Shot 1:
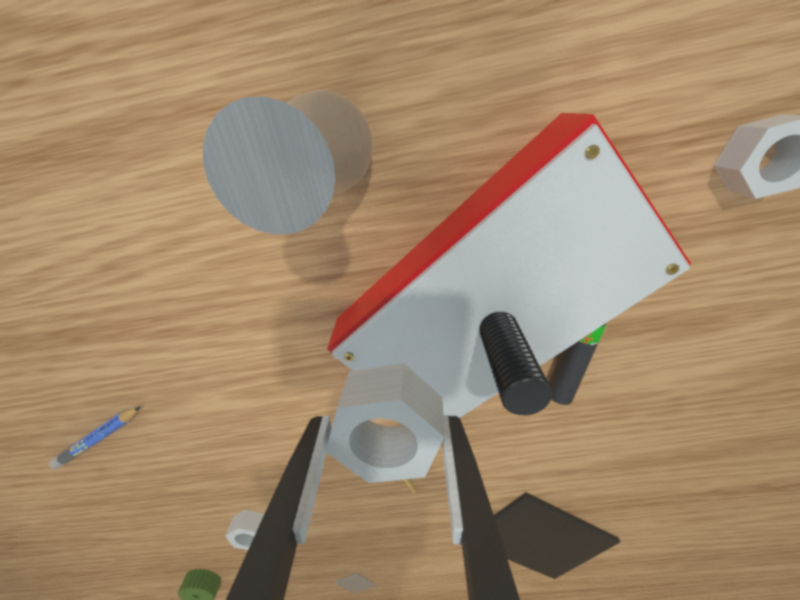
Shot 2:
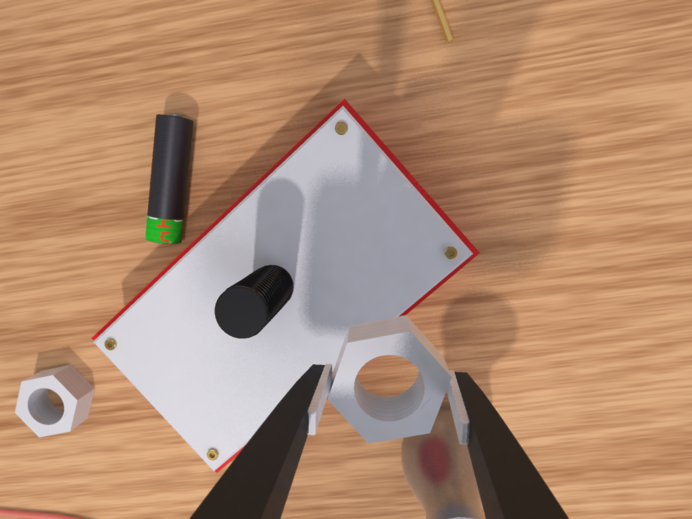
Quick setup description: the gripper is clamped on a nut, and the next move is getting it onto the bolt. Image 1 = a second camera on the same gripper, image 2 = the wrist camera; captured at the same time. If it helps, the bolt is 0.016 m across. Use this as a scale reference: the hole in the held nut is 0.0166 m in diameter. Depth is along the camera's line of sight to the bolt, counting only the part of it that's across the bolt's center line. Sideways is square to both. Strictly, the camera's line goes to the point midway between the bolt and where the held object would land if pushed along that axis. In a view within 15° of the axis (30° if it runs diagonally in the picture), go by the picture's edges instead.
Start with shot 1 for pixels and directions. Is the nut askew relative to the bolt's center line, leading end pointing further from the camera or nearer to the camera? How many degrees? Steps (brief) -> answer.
If it were straight, the nut would be seen about 45° from end-on
It's seen about 43° from end-on
Its back end leans 45 - 43 = 2° nearer to the camera, so its leading end points further from the camera
So: Further, 2°
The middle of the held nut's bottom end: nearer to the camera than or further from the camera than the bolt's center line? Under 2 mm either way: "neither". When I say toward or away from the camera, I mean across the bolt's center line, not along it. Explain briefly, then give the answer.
Shot 1: leading end at [388, 404], bolt at [527, 398]
Shot 2: leading end at [386, 366], bolt at [240, 313]
Let g be the gap along the axis, d the offset away from shot 1's camera, and s the offset to the right in shot 1
s ≈ -39.5 mm
In shot 1 it looks -9.5 mm out along the axis: 0.73 g + 0.67 d + 0.15 s = -9.5
In shot 2 it looks 35.1 mm across the axis (down is positive): -0.87 d - 0.5 s = 35.1
Solving: g = 11.3 mm, d = -17.6 mm
So: Nearer
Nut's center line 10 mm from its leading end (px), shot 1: [384, 432]
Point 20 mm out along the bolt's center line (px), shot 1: [550, 453]
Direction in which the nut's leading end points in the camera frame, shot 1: [0.07, -0.45, 0.89]
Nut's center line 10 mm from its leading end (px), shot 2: [388, 382]
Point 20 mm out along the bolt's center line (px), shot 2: [217, 332]
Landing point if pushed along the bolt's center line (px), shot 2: [387, 352]
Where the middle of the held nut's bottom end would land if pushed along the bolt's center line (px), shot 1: [390, 376]
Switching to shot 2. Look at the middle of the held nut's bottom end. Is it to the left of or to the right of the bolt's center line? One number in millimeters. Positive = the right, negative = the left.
41.9
